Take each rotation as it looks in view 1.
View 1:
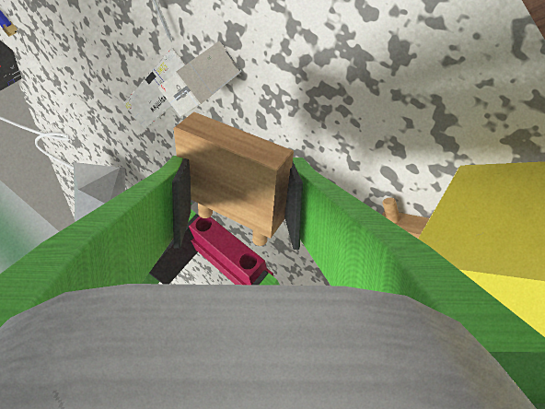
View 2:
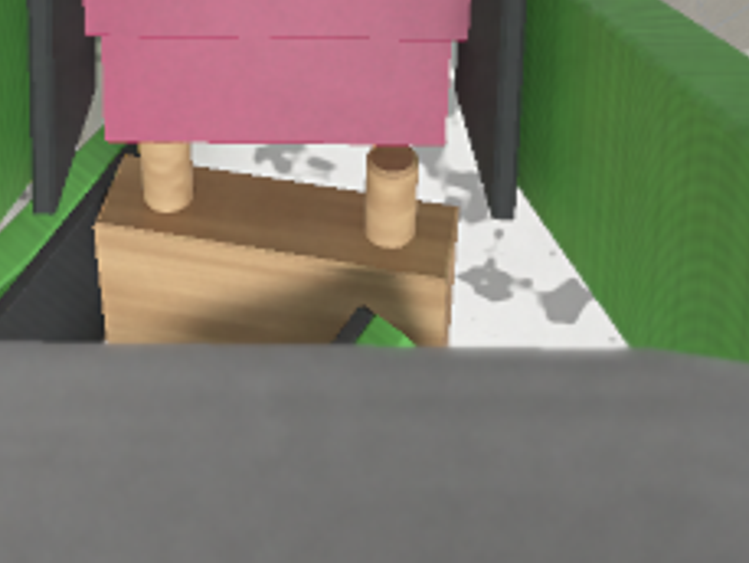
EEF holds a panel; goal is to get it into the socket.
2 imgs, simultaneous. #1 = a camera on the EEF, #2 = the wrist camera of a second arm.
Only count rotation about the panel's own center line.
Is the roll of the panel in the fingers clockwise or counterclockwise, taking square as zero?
clockwise
